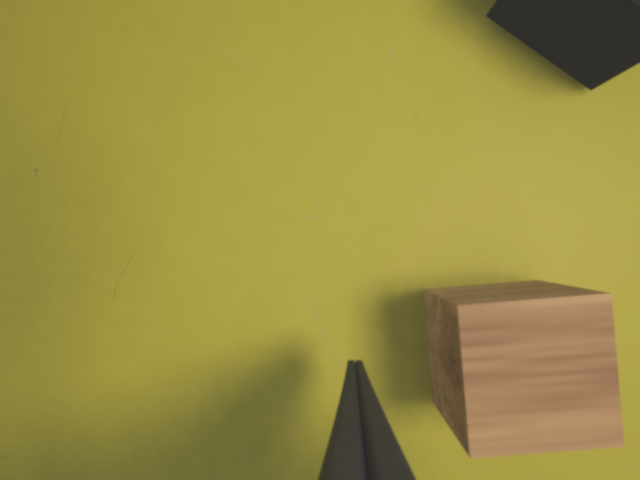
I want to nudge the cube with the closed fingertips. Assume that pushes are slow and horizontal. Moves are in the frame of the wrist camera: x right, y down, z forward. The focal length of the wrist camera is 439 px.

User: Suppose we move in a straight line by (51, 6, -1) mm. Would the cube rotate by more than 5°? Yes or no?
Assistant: Yes
